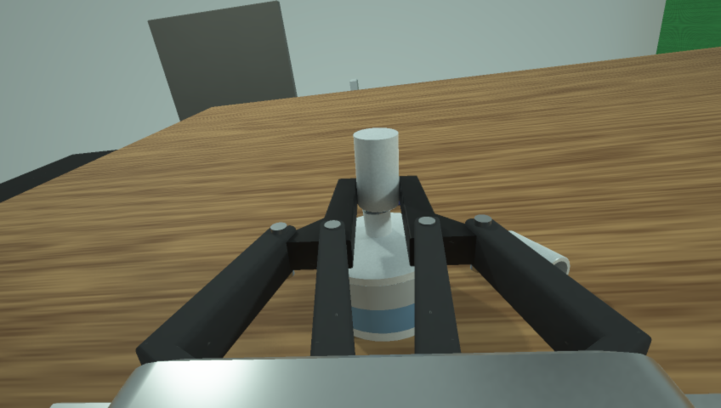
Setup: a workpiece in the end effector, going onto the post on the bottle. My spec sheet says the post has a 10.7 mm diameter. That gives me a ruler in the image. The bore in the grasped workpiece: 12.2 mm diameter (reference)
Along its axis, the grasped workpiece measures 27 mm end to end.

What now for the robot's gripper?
Tilt the workpiece's upper end 3.8 deg left, pivoting on its leading end. Move the workpiece 1.1 mm left and 1.3 mm to the far side. Then guide it straight on.
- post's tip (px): (376, 208)
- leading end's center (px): (378, 203)
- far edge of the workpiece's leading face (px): (377, 194)
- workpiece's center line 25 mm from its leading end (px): (375, 139)
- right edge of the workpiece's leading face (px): (399, 201)
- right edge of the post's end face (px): (389, 206)
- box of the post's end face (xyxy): [362, 202, 389, 214]
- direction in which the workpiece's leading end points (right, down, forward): [0.06, 0.90, 0.43]
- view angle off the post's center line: 64.3 deg
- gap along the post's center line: 2.6 mm
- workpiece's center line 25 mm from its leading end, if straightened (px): (371, 139)
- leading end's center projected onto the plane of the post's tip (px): (379, 209)
